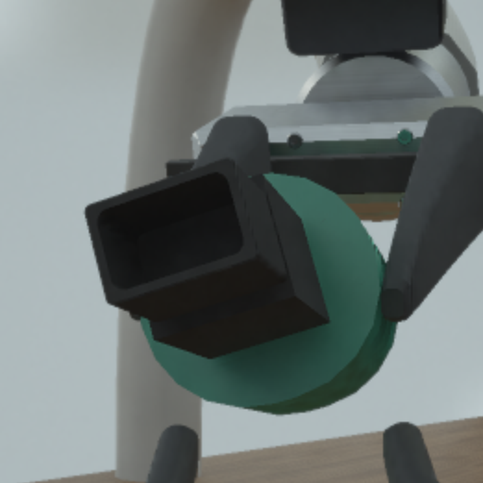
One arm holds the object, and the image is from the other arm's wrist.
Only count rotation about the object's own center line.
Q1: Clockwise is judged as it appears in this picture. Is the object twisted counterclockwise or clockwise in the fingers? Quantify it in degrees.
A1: 17 degrees counterclockwise
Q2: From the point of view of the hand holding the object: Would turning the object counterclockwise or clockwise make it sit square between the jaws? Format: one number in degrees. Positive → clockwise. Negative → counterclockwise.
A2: -17
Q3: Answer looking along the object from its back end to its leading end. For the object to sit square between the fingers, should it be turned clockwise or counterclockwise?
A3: counterclockwise
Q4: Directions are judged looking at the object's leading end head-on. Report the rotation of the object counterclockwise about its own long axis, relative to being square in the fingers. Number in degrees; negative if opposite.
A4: 17
